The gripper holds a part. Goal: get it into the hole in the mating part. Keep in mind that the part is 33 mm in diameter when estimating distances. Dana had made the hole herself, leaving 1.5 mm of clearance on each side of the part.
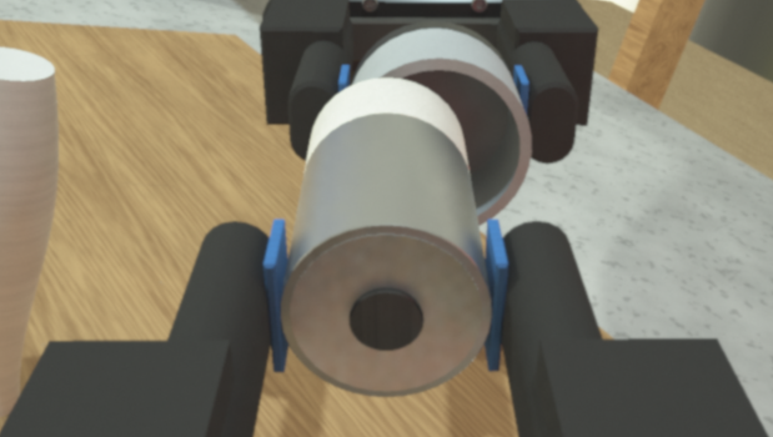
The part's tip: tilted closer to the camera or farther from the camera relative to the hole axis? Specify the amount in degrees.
closer, 3°

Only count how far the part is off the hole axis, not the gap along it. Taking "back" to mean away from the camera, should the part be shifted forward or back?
back

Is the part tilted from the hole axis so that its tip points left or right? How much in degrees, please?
0°

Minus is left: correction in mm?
10.6 mm

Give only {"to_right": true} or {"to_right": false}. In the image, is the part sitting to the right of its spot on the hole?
{"to_right": false}
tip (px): (387, 151)
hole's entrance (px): (436, 151)
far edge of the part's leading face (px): (391, 218)
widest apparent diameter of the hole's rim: 167 px
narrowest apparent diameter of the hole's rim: 155 px
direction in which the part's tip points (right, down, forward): [-0.01, -0.54, 0.84]
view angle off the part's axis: 25°
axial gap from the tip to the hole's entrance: 0.9 mm
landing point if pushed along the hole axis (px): (387, 149)
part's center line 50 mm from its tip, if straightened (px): (384, 265)
